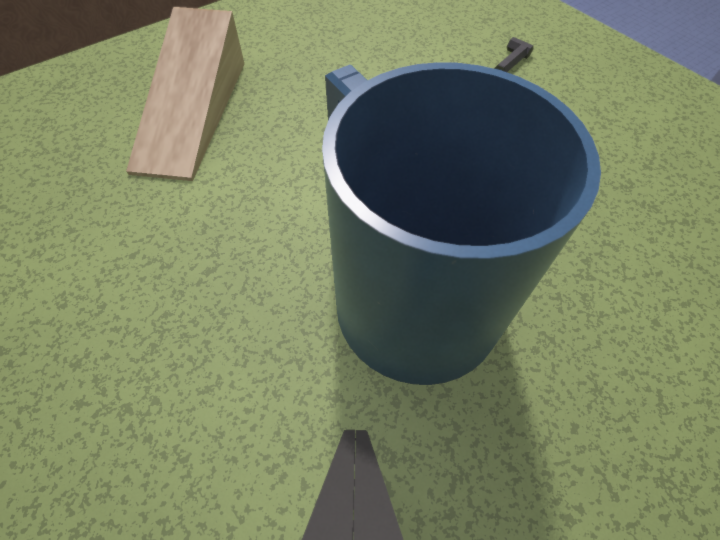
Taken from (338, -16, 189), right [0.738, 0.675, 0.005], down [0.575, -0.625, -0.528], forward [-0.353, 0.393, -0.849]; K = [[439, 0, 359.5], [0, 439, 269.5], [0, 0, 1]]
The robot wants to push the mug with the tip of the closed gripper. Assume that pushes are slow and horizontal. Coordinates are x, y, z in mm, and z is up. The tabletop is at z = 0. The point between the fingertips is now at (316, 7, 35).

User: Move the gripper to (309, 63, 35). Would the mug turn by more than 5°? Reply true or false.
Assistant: true

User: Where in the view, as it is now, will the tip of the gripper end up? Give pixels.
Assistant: (437, 309)

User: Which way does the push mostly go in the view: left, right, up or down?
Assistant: up

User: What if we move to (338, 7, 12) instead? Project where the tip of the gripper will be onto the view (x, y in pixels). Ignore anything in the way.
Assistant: (398, 488)
